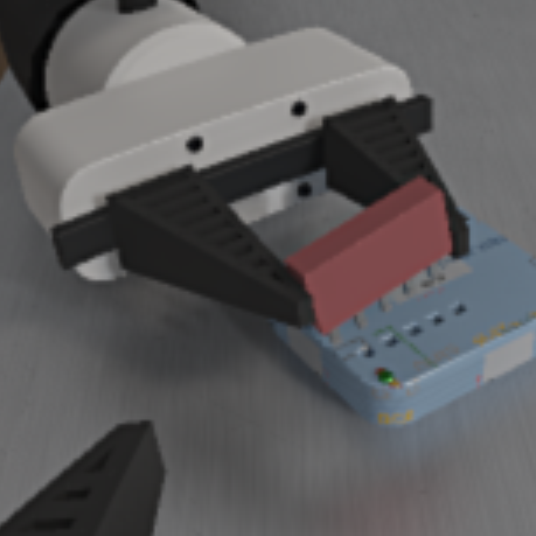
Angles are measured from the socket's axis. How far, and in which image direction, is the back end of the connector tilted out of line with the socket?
10° to the left
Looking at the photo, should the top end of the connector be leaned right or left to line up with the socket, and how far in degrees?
Right, 10°
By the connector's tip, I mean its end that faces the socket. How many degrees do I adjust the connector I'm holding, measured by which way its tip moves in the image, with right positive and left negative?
-10°
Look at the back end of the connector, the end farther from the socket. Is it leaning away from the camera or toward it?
Toward it
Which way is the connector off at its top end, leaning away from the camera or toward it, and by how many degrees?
Toward the camera, 8°
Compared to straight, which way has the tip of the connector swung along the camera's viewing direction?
Away from the camera
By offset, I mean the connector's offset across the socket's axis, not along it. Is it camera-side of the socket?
Yes.
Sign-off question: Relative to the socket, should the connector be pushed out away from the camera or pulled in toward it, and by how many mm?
Out away from the camera, 11 mm
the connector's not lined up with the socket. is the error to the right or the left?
to the left
